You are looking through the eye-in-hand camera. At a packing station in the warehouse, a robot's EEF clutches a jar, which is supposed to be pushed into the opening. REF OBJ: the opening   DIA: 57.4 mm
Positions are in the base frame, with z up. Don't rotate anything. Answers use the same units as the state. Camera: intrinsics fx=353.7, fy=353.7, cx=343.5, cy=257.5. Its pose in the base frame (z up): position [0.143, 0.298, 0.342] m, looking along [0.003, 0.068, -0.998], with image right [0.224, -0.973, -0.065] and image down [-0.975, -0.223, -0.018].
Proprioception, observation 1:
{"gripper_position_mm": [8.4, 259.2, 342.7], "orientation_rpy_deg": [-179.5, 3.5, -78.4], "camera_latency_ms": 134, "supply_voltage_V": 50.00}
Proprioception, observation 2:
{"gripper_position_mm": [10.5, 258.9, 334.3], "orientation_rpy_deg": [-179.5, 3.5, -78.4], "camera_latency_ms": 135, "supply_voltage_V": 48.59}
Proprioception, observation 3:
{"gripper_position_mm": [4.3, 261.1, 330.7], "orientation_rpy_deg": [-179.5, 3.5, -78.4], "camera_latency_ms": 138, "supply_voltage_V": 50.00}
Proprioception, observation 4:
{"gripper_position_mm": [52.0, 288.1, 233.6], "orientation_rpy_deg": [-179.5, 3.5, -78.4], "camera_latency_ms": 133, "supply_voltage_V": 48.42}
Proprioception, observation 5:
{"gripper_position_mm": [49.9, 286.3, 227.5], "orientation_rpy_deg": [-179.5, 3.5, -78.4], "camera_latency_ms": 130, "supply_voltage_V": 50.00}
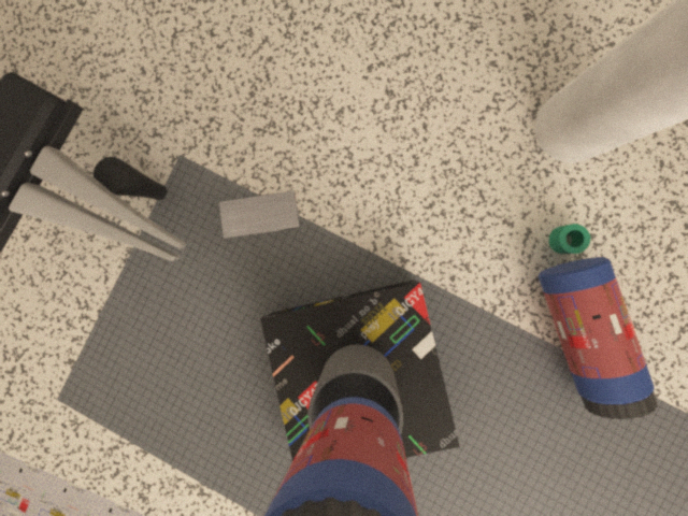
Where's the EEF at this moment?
[49.9, 286.3, 227.5]
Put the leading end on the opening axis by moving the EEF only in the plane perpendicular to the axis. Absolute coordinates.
[54.2, 288.3, 227.5]
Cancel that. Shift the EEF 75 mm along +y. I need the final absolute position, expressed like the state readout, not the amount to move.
[49.9, 361.3, 227.5]
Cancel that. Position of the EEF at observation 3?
[4.3, 261.1, 330.7]
